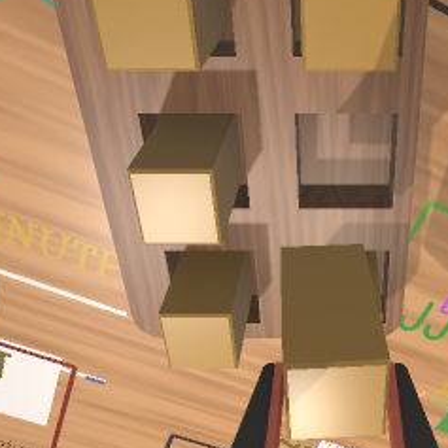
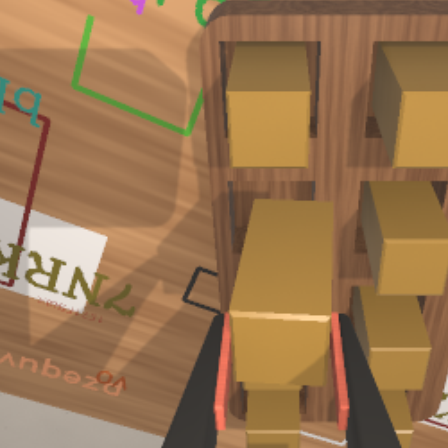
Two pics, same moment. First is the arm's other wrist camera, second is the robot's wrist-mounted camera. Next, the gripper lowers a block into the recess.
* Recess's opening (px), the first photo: [346, 163]
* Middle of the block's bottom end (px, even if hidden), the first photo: [322, 279]
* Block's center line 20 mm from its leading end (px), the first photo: [327, 326]
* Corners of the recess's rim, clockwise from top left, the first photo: [294, 113], [398, 113], [392, 208], [298, 208]
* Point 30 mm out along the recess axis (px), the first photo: [347, 212]
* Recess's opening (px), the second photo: [271, 218]
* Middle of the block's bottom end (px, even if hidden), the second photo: [293, 231]
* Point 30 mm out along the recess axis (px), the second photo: [270, 272]
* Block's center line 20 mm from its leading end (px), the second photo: [288, 277]
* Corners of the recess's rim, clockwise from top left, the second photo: [227, 180], [315, 180], [312, 253], [232, 253]
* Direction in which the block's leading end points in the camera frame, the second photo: [0.08, -0.62, 0.78]
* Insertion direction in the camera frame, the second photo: [0.00, -0.61, 0.79]
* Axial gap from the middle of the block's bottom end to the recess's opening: 34 mm
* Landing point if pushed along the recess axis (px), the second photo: [291, 172]
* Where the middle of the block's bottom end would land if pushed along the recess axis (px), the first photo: [324, 216]
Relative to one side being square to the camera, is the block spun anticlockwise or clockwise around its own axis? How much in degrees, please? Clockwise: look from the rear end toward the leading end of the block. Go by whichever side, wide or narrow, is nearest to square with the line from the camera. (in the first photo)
5° clockwise
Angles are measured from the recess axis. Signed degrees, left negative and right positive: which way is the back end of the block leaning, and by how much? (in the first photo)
+5°
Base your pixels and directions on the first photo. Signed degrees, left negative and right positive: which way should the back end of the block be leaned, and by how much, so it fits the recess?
-5°
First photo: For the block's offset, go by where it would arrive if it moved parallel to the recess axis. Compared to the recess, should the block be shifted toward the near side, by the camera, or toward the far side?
Toward the near side, 16 mm.
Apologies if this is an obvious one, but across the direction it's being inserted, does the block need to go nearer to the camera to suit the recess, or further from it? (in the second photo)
further
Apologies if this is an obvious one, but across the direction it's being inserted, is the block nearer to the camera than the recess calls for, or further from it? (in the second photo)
nearer
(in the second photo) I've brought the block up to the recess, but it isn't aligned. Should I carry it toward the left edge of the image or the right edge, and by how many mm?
The left edge, 6 mm
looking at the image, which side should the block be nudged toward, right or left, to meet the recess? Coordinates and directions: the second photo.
left
